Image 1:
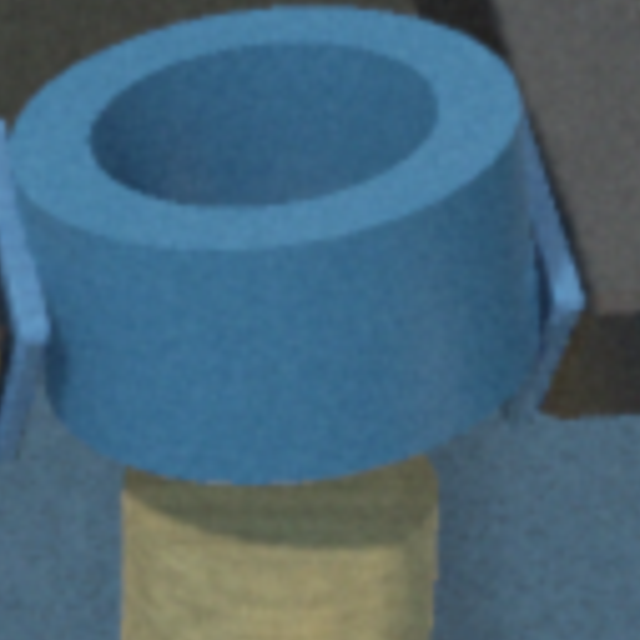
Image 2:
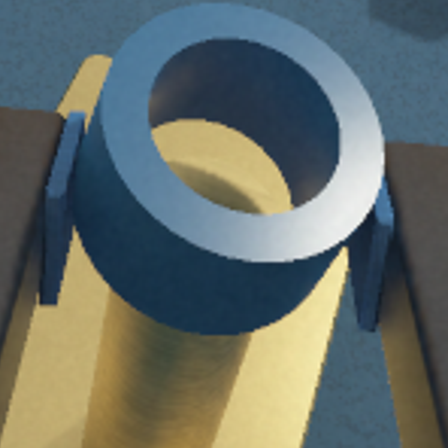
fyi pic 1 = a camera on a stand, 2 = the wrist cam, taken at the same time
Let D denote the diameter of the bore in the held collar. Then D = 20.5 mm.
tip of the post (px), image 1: [281, 483]
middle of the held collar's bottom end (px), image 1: [291, 352]
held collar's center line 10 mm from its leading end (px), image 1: [274, 208]
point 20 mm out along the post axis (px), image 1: [290, 193]
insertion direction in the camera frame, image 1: [-0.03, 0.89, 0.46]
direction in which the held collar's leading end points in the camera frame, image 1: [0.09, 0.87, 0.48]
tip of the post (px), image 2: [202, 228]
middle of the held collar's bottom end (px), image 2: [204, 200]
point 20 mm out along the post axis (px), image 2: [229, 126]
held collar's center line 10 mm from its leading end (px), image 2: [230, 151]
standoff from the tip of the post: 8.2 mm
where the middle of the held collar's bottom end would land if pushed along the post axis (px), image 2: [194, 240]
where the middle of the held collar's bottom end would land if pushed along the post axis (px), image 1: [288, 468]

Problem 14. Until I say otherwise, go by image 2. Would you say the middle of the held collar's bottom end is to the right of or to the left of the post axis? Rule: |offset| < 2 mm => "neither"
neither

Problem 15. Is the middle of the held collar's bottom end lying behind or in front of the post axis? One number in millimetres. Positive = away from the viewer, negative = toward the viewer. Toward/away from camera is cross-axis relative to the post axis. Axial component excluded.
-1.7

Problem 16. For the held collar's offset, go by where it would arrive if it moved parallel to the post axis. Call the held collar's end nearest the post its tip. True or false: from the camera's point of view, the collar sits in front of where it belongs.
True

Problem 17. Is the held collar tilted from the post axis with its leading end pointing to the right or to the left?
left

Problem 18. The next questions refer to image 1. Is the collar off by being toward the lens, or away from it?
Away from the lens, 1.8 mm.

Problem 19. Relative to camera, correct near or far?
Near
